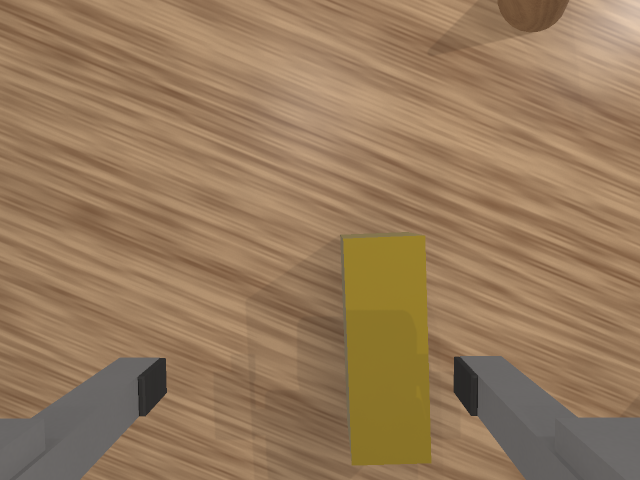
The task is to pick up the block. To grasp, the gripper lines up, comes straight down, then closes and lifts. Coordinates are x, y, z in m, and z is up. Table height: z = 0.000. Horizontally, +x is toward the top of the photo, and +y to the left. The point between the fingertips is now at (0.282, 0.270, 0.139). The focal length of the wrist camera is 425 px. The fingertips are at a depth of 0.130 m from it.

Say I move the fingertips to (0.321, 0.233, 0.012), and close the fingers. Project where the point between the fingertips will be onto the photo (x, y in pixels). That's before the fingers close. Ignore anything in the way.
(380, 231)

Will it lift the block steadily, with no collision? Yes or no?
Yes

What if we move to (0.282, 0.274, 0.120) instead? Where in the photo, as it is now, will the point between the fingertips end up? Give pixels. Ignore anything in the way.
(300, 354)

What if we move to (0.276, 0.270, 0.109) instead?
(312, 362)

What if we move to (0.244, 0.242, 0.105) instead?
(385, 436)

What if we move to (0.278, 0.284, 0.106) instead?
(277, 354)

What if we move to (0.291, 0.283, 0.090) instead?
(283, 309)

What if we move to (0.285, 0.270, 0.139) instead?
(309, 363)
